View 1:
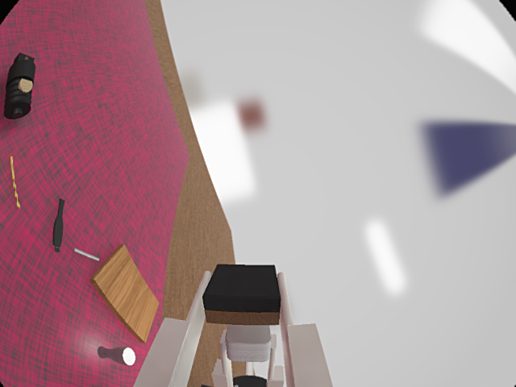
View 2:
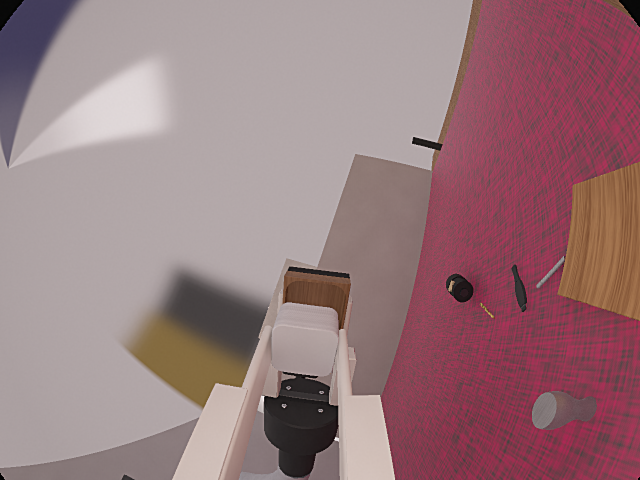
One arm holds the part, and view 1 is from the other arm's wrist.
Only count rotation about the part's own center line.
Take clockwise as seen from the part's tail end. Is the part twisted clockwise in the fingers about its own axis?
yes
